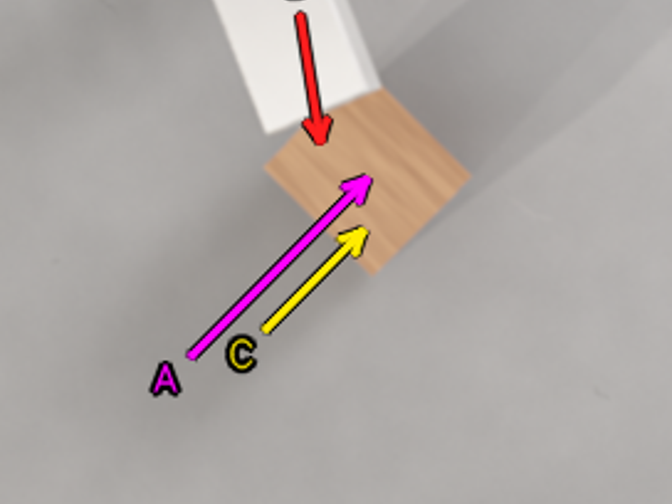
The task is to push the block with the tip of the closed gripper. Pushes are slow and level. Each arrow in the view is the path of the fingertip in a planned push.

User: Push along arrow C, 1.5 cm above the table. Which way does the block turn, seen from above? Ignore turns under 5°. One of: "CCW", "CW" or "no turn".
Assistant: CCW
